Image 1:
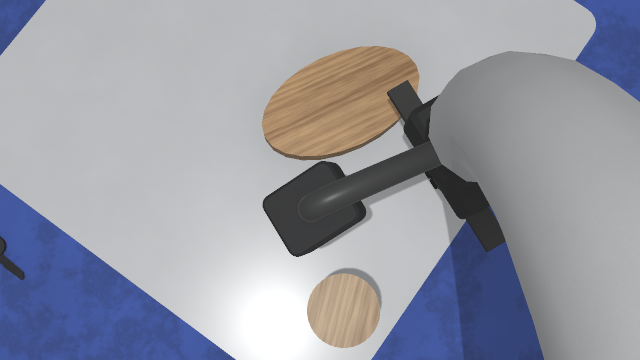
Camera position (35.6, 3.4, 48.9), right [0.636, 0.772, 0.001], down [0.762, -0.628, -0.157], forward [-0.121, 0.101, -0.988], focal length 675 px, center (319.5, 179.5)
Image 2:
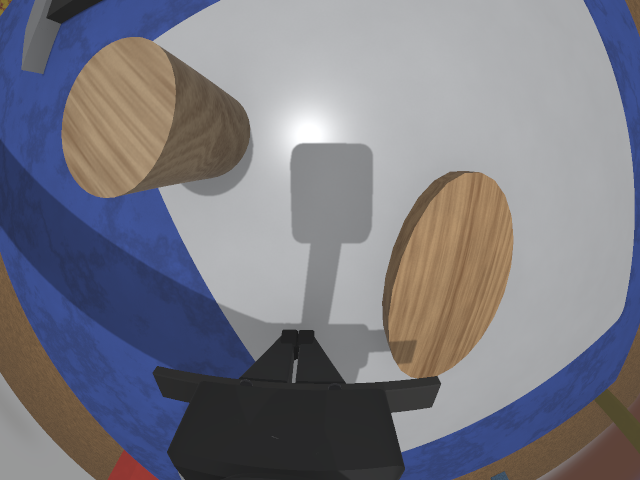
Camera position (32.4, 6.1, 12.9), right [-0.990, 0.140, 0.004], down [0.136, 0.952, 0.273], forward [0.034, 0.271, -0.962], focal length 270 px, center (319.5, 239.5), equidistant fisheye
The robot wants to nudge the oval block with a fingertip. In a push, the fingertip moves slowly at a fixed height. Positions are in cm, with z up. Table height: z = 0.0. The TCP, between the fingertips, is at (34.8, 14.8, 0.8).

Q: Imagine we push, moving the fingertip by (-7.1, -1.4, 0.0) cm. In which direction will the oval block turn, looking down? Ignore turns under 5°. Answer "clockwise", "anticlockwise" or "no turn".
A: no turn

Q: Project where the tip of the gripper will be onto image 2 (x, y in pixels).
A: (425, 296)

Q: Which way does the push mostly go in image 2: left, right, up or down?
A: right

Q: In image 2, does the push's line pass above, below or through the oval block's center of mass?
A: Through it
